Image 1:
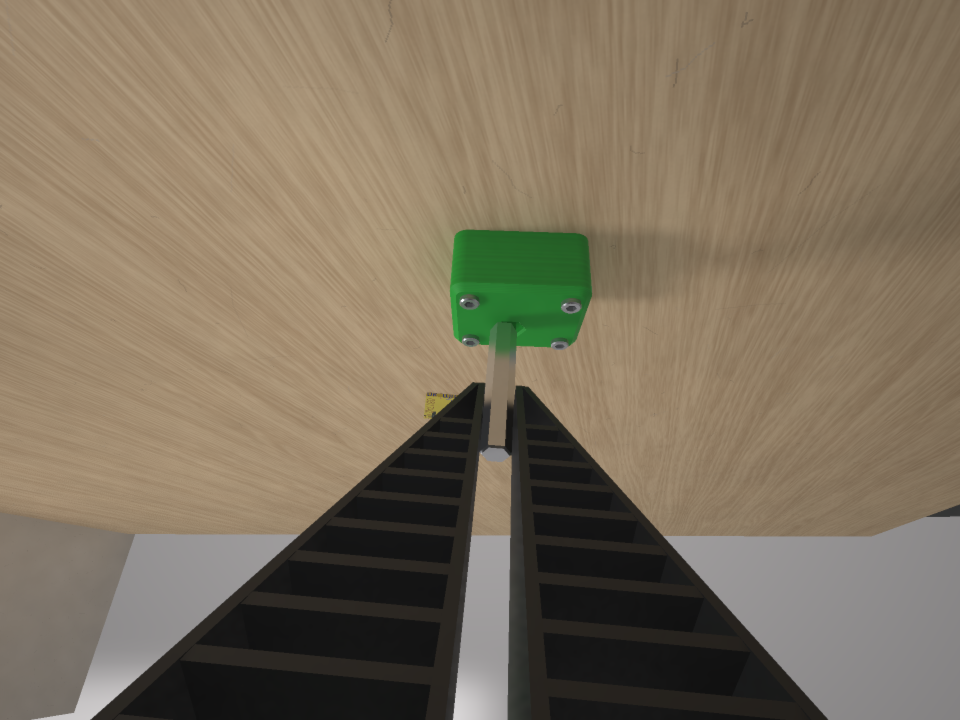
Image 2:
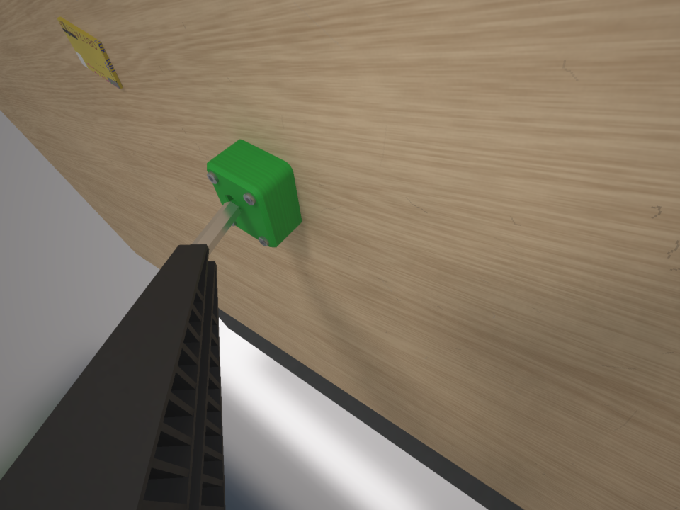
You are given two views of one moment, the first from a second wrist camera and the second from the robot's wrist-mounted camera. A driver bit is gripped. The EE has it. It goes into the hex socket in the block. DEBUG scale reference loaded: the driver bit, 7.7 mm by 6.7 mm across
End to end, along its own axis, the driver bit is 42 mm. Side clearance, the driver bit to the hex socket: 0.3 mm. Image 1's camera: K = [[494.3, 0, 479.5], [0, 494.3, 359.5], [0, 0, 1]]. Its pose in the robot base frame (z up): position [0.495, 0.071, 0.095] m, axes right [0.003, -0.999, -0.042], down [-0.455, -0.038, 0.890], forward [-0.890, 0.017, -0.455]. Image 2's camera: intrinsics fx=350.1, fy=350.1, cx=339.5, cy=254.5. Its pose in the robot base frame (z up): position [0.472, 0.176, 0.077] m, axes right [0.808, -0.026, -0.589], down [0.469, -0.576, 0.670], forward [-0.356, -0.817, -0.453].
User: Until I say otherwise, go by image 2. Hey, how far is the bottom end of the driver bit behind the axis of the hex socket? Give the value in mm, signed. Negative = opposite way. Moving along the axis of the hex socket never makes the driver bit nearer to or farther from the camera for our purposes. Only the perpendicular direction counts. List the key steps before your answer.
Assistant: Image 2: tip at [233, 207], hex socket at [232, 202]
Image 1: tip at [503, 329], hex socket at [509, 329]
Let g be the gap along the axis, d the offset away from image 2's camera, and s the offset downward in image 2
s ≈ 1.5 mm
In image 2 it looks 1.0 mm out along the axis: 0.94 g + 0.35 d = 1.0
In image 1 it looks -1.8 mm across the axis (right is positive): 0.7 d + 0.71 s = -1.8
Solving: g = 2.6 mm, d = -4.1 mm
So: -4.1

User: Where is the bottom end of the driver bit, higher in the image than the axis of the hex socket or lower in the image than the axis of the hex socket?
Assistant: lower

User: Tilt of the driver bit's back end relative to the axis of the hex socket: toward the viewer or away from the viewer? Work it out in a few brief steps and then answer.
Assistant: If it were straight, the driver bit would be seen about 70° from end-on
It's seen about 58° from end-on
Its back end leans 70 - 58 = 12° toward the viewer, so its tip points away from the viewer
So: toward

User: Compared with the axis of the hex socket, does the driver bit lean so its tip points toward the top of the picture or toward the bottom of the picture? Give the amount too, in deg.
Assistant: up, 10 degrees

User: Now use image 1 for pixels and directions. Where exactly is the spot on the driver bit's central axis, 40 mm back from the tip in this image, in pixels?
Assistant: [495, 448]

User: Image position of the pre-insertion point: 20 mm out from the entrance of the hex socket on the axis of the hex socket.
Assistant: [508, 390]

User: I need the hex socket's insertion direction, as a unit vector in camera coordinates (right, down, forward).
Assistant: [0.04, -0.89, 0.45]

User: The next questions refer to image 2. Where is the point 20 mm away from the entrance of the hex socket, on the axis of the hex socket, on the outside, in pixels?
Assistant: [197, 232]

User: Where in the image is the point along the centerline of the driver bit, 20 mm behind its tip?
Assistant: [206, 241]

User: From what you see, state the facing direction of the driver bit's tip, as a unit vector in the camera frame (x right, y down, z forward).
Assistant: [0.35, -0.75, 0.56]

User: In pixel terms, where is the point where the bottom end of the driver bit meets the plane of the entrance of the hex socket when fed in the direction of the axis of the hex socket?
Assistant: [237, 203]

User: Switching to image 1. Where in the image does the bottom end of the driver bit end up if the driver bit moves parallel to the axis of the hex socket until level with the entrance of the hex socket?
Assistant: [503, 322]

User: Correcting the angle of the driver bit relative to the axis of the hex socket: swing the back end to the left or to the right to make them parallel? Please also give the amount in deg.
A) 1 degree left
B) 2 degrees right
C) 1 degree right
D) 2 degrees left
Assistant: B

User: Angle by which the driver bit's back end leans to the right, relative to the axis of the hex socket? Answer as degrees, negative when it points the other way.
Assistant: -2
